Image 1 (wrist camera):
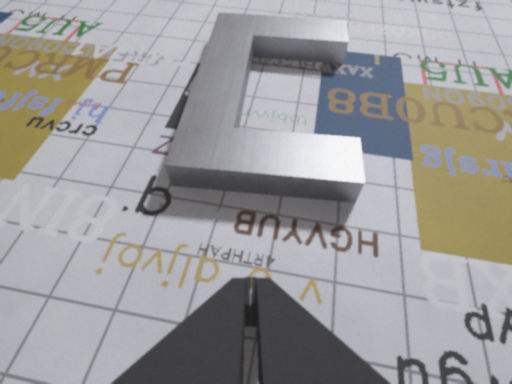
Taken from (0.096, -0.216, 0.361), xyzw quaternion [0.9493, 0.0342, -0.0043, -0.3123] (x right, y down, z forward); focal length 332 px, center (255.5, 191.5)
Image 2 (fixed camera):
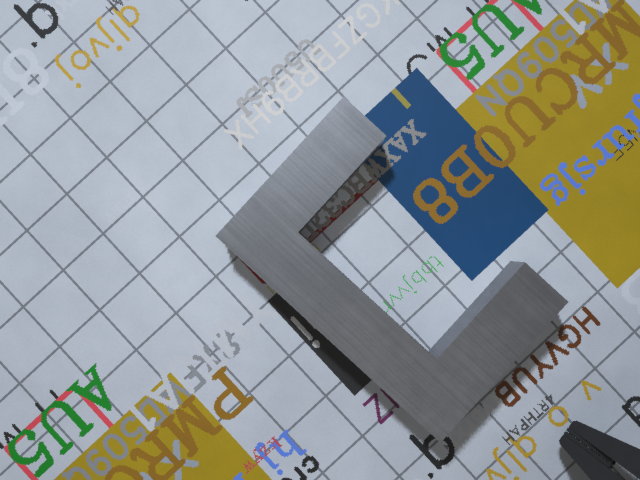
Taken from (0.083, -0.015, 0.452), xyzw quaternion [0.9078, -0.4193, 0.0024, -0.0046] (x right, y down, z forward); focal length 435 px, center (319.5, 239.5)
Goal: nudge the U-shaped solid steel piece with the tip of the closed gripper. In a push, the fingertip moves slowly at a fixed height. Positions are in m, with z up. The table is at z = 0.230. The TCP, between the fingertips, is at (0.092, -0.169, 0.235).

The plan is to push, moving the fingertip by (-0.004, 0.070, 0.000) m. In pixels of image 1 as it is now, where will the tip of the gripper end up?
(253, 154)

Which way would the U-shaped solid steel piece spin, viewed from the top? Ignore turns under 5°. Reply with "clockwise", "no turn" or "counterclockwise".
no turn
